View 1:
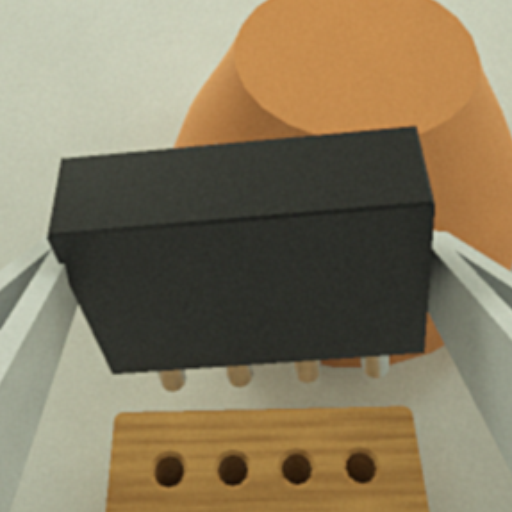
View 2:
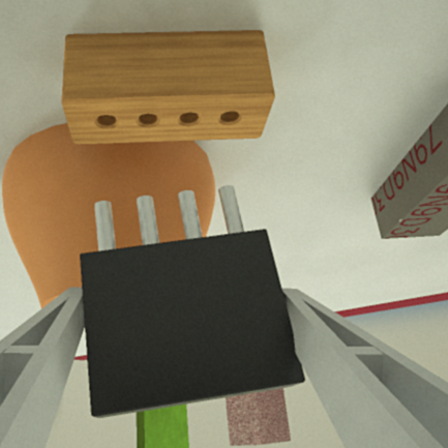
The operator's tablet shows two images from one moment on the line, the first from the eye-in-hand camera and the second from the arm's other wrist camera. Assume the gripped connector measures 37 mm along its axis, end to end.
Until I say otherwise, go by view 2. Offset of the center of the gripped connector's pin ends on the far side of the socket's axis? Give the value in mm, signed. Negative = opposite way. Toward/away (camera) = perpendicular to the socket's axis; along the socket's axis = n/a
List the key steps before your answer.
View 2: leading end at [165, 196], socket at [168, 120]
View 1: leading end at [273, 372], socket at [264, 468]
Let g be the gap along the axis, d the offset away from view 2's camera, and s the offset to the right in view 2
s ≈ -1.5 mm
In view 2 it looks 14.4 mm out along the axis: 0.82 g + 0.57 d + 0.01 s = 14.4
In view 1 it looks 10.3 mm out along the axis: 0.35 g + 0.93 d - 0.08 s = 10.3
Solving: g = 13.5 mm, d = 5.9 mm
Answer: +5.9
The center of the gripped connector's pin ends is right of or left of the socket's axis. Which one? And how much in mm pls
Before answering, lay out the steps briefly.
Leading end at [165, 196], socket at [168, 120]
Gap along the axis ≈ 13.6 mm
Pushed straight in, it lands at [162, 136]
Its miss has a component of 7.6 px left
Scale that way ≈ 5.01 px/mm
Offset = 7.6 / 5.01 = 1.5 mm
Answer: Left, 1.5 mm
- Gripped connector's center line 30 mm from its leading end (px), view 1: [244, 222]
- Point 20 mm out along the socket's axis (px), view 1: [264, 395]
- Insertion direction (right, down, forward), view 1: [0.03, 0.72, 0.69]
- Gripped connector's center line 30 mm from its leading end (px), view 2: [191, 357]
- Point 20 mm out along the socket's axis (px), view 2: [174, 214]
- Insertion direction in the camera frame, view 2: [-0.05, -0.90, 0.44]
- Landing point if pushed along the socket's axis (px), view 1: [272, 421]
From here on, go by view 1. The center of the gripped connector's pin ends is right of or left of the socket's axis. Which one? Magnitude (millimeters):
Right, 0.9 mm
